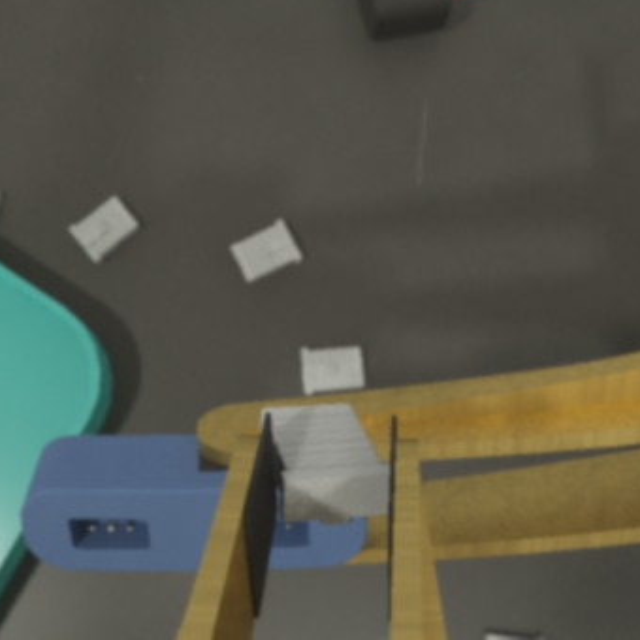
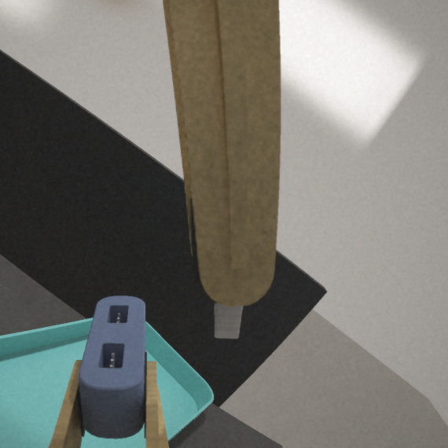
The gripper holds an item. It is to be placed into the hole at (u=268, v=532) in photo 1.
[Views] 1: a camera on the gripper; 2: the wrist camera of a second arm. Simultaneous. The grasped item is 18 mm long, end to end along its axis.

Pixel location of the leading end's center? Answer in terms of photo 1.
(305, 422)
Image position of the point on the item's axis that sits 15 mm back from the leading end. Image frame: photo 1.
(334, 486)
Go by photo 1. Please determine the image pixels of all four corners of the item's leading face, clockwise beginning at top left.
(261, 406), (350, 402), (347, 437), (259, 442)
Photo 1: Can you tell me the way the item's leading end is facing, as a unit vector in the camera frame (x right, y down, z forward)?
[-0.34, -0.25, 0.91]
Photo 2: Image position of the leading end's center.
(225, 322)
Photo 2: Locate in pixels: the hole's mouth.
(112, 355)
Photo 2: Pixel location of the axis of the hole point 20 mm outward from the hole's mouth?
(109, 285)
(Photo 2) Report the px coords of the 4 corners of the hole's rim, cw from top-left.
(102, 343), (124, 343), (122, 368), (97, 367)
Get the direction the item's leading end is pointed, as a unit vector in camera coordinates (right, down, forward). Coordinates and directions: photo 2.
[0.01, 0.89, 0.45]
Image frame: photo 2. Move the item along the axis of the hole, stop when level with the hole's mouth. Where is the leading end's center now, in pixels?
(222, 367)
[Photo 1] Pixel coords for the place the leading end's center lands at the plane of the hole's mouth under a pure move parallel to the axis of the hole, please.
(303, 375)
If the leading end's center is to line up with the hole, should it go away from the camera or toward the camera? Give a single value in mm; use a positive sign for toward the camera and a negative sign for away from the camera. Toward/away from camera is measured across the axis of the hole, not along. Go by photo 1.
-28.3
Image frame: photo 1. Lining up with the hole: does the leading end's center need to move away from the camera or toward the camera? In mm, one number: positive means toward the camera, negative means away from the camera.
-28.3
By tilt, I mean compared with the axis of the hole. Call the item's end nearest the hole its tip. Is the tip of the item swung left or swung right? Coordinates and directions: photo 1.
It's swung left.
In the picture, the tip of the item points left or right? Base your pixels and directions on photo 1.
left
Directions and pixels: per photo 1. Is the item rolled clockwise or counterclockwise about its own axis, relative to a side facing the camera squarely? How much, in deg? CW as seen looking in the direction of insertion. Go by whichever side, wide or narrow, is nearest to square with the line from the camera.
clockwise, 24°
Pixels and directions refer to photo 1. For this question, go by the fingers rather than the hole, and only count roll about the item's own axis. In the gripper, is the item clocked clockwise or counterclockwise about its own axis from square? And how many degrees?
clockwise, 6°
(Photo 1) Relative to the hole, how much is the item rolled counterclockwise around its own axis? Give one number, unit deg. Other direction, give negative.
-6
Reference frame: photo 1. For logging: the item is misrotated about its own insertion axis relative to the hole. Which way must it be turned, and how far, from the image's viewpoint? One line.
counterclockwise 6 degrees
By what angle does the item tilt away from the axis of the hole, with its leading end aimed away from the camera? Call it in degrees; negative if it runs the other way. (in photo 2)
12
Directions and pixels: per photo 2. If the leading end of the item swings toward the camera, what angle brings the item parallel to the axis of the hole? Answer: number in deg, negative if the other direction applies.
12
